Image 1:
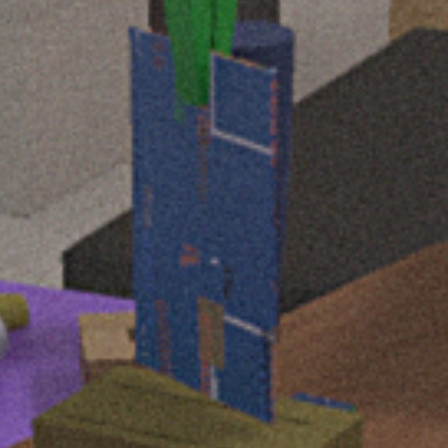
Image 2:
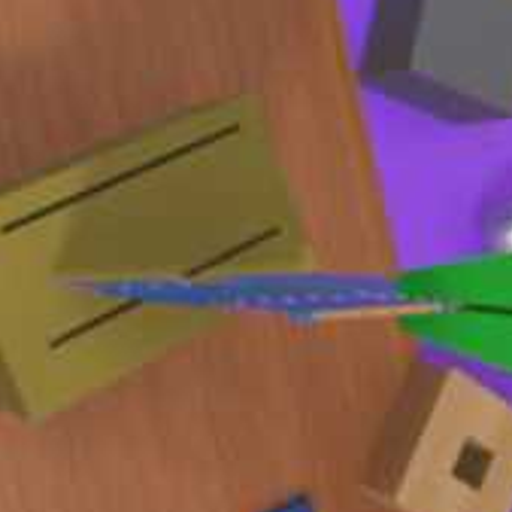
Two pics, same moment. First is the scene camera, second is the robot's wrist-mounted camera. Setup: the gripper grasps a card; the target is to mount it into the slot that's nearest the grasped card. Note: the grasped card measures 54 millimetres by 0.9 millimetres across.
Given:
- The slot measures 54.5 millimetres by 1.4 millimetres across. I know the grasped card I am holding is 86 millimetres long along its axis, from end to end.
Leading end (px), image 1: (203, 393)
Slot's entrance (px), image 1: (211, 403)
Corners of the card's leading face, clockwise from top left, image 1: (138, 363), (141, 363), (271, 423), (268, 424)
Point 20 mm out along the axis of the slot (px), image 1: (210, 326)
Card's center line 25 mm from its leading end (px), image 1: (202, 296)
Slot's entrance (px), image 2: (171, 283)
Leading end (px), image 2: (185, 279)
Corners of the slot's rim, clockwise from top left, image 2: (52, 340), (274, 227), (277, 233), (55, 347)
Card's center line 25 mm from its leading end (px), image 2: (246, 284)
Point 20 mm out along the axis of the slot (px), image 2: (217, 288)
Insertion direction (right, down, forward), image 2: [-0.49, 0.04, 0.87]
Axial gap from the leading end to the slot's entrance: 2.4 mm
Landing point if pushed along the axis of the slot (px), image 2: (180, 279)
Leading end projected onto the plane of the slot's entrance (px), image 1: (203, 402)
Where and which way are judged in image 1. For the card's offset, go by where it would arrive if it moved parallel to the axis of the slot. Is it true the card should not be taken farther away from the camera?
Yes
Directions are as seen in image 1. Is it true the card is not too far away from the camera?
No
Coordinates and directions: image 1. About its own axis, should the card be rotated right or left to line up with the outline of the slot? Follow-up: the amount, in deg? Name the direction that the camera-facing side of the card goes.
Right, 22°
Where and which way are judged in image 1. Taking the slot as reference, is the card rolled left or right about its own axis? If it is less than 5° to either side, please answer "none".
Left
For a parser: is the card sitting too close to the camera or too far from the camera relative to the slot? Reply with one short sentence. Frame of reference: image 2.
It is too far from the camera.
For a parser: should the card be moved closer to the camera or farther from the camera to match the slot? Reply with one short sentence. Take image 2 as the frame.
It should be moved closer to the camera.
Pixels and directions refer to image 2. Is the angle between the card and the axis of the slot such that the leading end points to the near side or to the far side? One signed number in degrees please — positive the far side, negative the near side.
0
